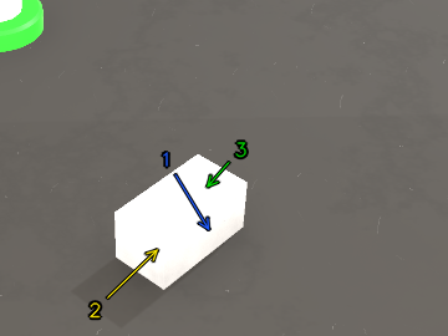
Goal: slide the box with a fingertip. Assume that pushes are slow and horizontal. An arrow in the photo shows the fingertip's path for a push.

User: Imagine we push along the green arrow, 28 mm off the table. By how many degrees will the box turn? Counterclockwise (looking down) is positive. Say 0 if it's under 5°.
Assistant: 0
